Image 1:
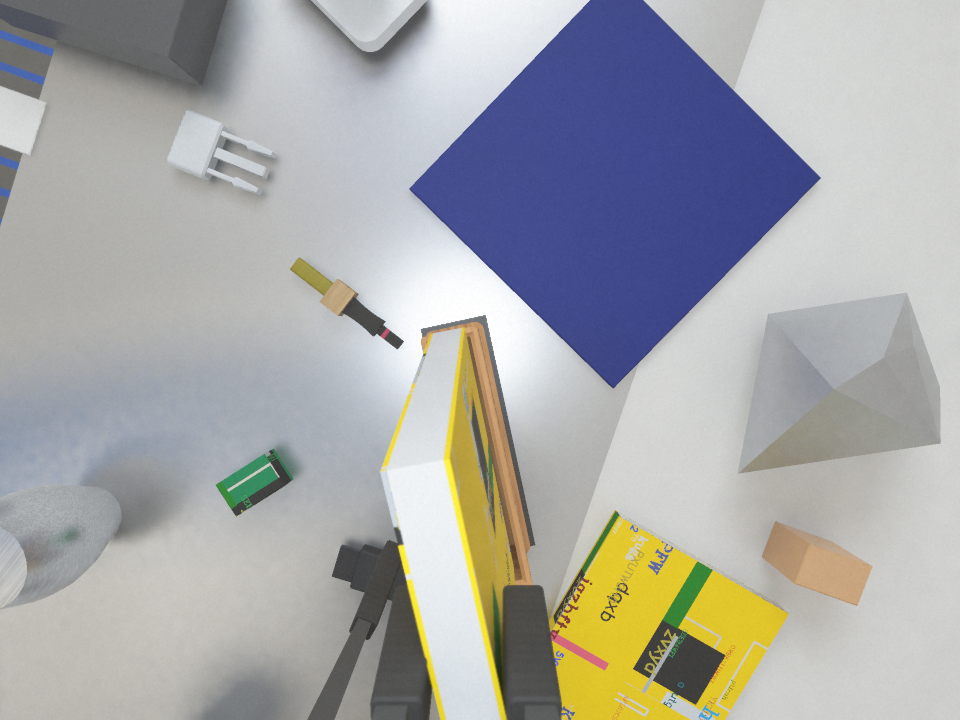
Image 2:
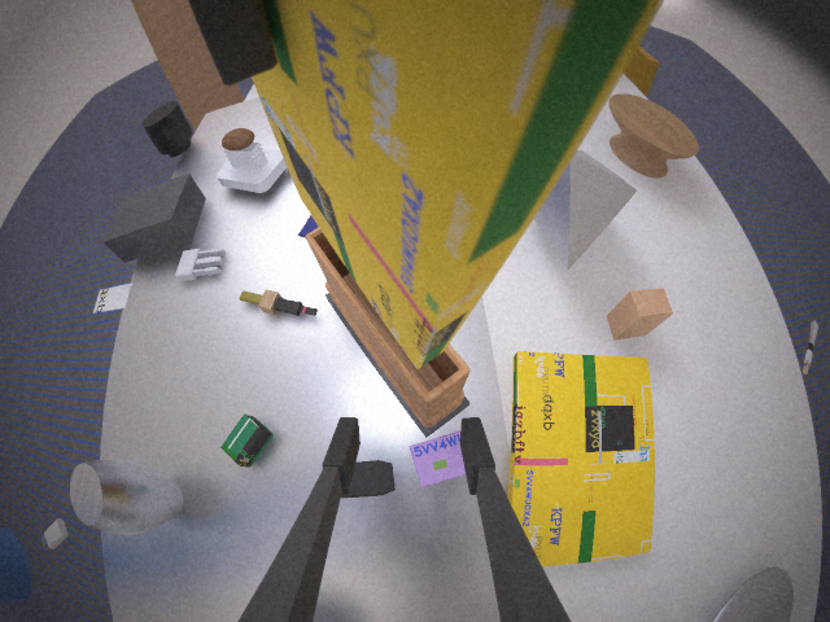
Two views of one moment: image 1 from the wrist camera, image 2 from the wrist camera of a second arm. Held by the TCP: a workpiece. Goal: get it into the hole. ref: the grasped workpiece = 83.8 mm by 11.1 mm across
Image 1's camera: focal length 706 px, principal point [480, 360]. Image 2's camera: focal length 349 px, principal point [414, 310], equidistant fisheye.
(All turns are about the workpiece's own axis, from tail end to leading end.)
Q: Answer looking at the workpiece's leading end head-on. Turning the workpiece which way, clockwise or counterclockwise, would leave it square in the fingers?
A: Counterclockwise
